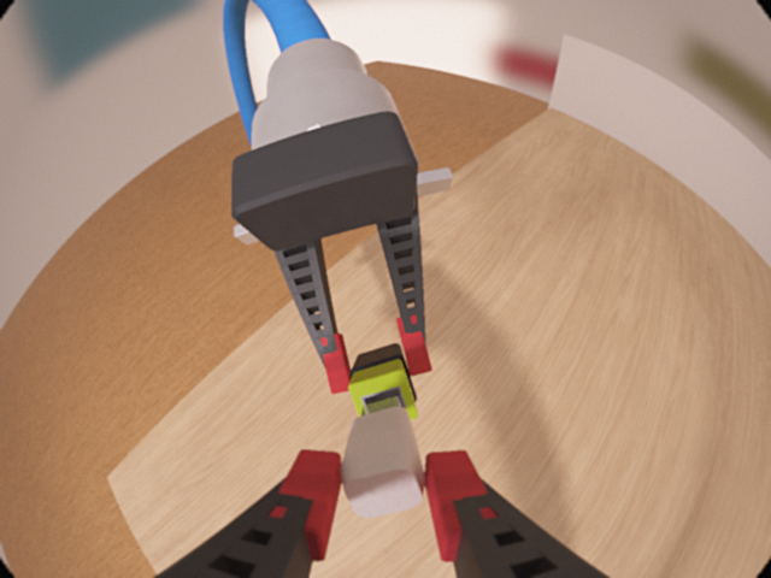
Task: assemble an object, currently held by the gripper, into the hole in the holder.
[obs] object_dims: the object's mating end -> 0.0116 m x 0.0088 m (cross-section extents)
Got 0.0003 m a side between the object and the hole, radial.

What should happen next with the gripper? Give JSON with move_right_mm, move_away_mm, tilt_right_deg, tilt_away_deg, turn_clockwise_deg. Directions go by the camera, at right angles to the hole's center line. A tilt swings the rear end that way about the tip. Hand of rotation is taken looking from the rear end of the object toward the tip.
{"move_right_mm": 0.2, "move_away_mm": -0.2, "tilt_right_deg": 0, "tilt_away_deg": 0, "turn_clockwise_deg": 0}

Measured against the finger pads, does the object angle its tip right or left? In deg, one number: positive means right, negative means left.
0
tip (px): (383, 409)
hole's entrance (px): (383, 402)
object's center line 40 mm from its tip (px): (383, 484)
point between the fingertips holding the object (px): (383, 468)
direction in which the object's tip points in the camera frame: [-0.01, 0.01, 1.00]
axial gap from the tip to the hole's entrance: 5.7 mm
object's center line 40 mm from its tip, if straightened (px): (383, 484)
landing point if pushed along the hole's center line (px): (383, 403)
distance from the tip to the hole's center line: 0.3 mm
